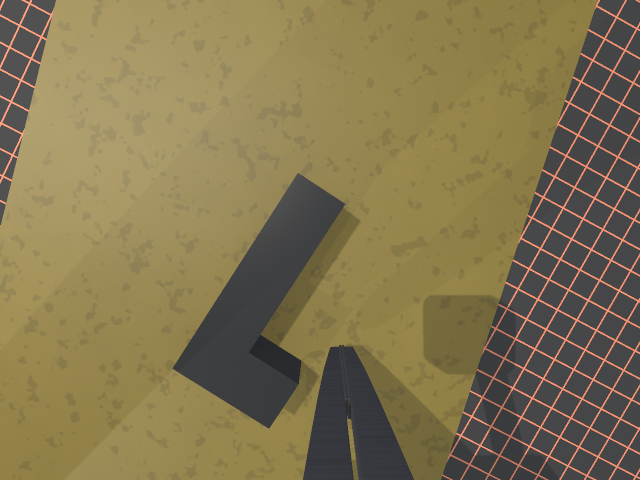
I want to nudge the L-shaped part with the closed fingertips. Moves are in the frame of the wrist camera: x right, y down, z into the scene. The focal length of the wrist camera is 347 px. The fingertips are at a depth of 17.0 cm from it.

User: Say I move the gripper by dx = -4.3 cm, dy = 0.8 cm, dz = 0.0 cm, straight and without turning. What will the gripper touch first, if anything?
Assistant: The L-shaped part

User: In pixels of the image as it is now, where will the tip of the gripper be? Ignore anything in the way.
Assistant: [253, 369]
